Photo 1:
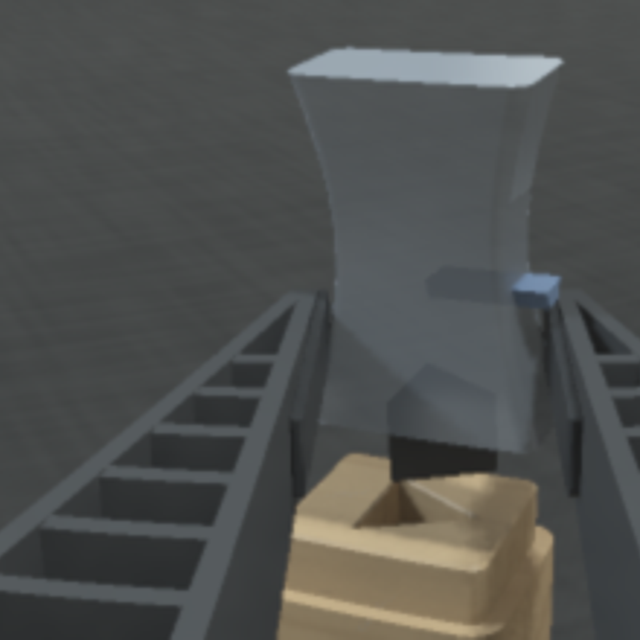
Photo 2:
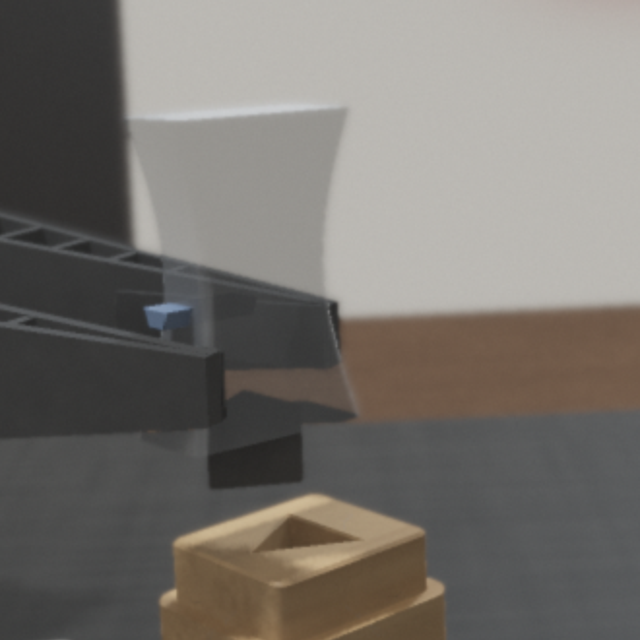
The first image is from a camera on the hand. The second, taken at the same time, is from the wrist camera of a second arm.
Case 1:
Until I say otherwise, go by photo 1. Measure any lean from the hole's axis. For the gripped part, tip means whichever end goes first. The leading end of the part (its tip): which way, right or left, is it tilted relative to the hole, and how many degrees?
Right, 2°
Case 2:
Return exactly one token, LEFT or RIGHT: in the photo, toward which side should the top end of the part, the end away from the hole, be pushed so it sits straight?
RIGHT
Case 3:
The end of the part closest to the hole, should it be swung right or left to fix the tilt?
It should be swung left.
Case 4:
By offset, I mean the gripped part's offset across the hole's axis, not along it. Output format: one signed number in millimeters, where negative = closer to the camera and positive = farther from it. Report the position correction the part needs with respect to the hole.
4.0
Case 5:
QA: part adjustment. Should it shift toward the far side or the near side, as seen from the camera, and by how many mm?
Far side, 4.0 mm
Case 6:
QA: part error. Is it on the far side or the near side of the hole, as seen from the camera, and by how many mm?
Near side, 4.0 mm
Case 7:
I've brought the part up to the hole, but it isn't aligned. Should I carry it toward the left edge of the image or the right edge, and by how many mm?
The left edge, 3.1 mm
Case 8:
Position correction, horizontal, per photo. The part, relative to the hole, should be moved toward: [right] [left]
Left
